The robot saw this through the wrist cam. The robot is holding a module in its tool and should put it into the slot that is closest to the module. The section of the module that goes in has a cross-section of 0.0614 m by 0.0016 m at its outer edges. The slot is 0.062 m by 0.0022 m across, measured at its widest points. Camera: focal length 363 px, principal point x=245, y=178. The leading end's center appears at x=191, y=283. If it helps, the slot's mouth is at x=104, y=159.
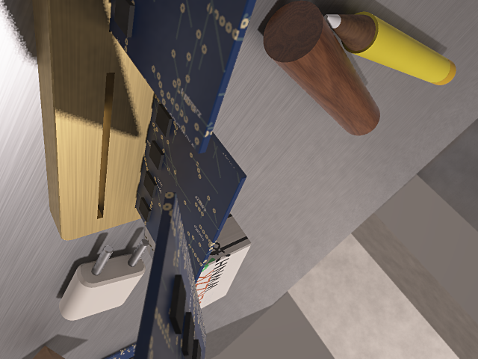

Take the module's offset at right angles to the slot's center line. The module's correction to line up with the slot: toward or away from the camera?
Away
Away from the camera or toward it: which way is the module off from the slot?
toward
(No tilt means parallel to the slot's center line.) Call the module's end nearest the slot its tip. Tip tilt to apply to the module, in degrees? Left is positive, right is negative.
+32°
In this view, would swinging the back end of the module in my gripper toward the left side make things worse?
Yes
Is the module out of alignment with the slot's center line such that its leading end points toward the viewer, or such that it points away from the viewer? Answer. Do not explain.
away
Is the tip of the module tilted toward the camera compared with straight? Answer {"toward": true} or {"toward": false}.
{"toward": false}
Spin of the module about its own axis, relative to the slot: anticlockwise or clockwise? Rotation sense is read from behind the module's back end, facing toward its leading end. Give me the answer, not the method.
anticlockwise
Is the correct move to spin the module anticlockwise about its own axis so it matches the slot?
no
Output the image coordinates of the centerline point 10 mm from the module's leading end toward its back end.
x=187, y=329
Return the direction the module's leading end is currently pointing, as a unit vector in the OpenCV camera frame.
[0.00, -0.73, 0.68]
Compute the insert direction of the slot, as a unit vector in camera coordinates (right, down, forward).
[-0.54, -0.71, 0.44]
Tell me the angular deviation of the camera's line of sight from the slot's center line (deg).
50 degrees
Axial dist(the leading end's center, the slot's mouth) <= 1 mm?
no
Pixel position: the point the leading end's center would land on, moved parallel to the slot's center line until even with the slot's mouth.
x=103, y=128
